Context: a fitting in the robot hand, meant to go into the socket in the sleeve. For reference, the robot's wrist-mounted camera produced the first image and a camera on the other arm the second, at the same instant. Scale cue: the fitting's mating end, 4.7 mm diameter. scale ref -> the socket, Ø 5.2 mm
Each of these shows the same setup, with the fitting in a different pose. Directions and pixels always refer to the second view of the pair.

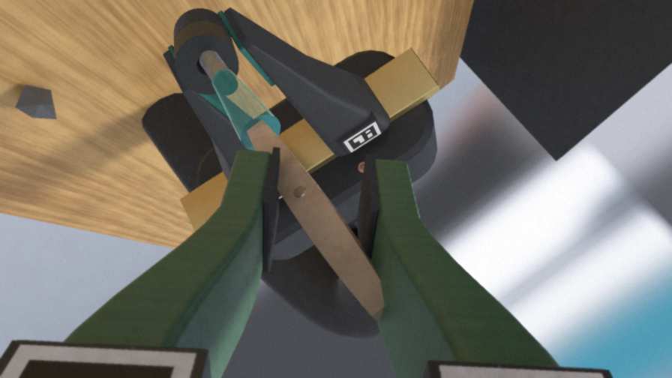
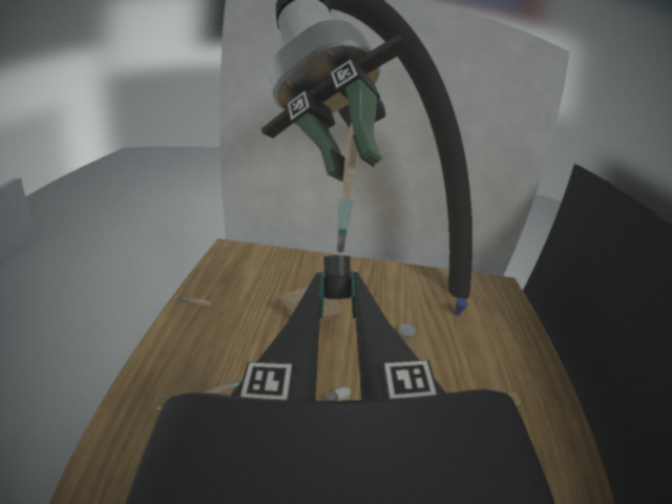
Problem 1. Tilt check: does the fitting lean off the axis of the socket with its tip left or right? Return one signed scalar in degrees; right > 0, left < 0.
-7.1
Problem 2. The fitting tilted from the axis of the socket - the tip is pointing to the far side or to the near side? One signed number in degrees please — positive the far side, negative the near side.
17.3
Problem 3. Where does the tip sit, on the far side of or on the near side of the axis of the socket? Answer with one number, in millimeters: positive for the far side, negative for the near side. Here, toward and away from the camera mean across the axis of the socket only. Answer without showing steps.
3
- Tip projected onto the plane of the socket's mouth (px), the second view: [340, 257]
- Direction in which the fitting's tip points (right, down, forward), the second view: [-0.11, 0.98, 0.18]

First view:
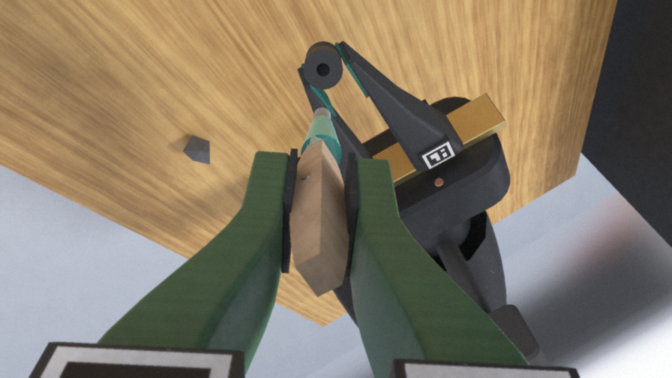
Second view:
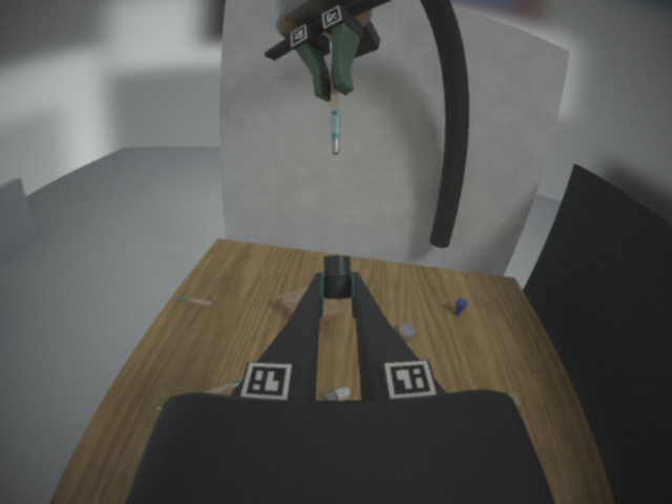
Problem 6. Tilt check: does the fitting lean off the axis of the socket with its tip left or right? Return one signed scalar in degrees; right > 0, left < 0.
0.0
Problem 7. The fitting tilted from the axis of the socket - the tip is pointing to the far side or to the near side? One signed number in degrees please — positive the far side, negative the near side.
0.0
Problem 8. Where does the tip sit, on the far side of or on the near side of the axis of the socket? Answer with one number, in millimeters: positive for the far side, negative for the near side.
0
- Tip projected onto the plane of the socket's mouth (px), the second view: [336, 256]
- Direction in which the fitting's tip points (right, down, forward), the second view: [0.01, 0.99, -0.12]

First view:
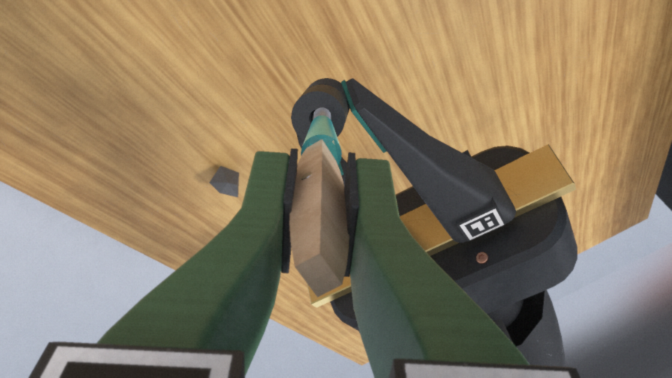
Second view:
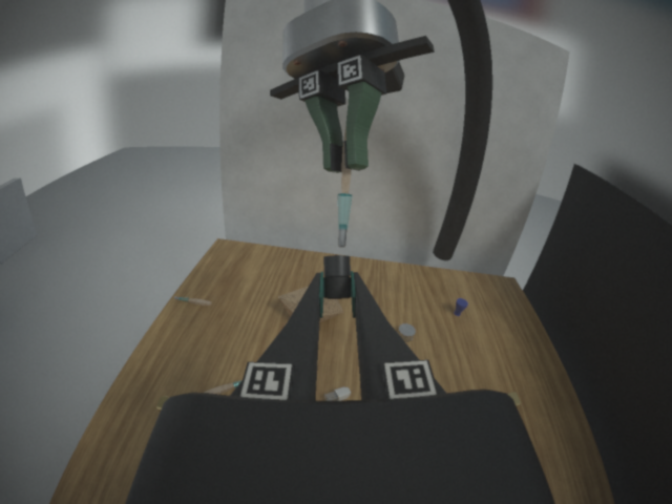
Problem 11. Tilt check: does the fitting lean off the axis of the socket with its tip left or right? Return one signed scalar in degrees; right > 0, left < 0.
-4.4
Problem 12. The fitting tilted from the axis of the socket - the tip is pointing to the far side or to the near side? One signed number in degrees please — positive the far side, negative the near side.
5.5
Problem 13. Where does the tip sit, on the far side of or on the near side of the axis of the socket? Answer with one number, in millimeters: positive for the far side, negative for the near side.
1
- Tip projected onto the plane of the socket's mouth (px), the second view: [341, 256]
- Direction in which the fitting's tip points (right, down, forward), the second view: [-0.06, 1.00, -0.02]

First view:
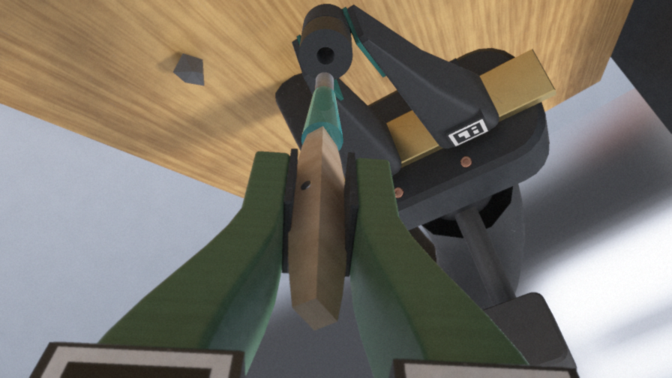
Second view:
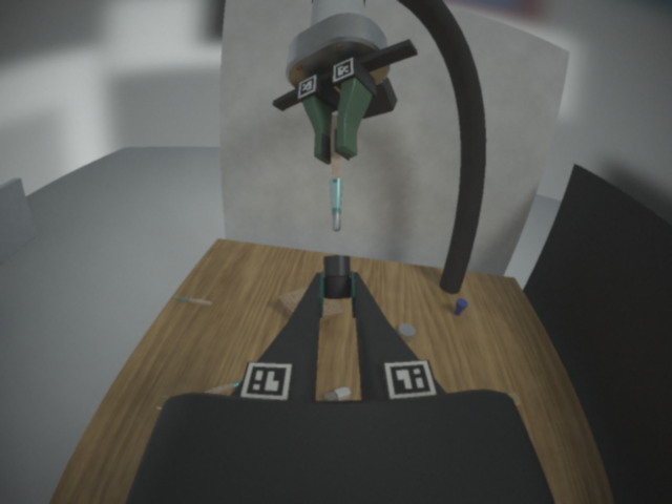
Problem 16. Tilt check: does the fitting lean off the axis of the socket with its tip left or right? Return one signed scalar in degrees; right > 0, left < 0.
-0.1
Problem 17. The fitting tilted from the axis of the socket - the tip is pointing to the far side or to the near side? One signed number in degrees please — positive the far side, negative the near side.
-0.2
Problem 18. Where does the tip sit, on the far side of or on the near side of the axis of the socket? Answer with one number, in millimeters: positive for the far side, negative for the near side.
0
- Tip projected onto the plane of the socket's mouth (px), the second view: [336, 256]
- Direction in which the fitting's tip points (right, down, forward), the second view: [0.01, 0.99, -0.12]

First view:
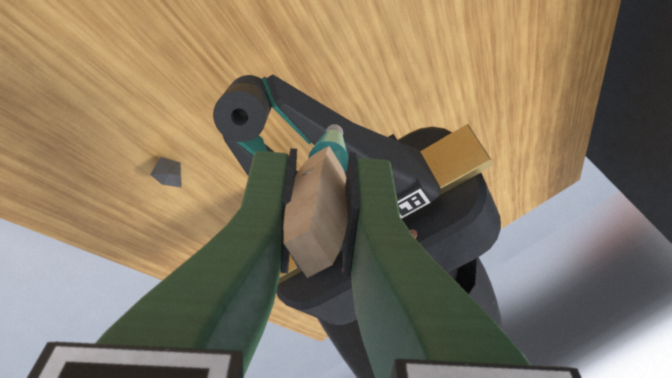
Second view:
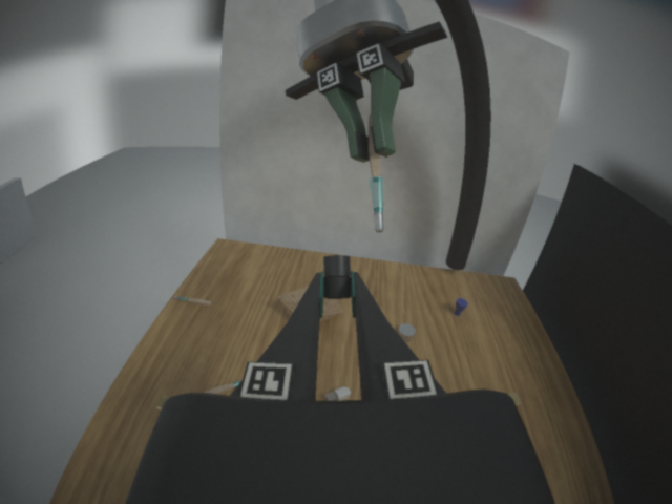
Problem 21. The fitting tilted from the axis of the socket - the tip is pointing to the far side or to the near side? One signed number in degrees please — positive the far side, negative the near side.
-6.8
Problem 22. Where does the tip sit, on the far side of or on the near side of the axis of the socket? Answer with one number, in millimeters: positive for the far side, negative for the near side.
-14
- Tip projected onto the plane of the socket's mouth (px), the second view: [380, 253]
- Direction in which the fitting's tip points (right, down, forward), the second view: [0.01, 0.97, -0.24]
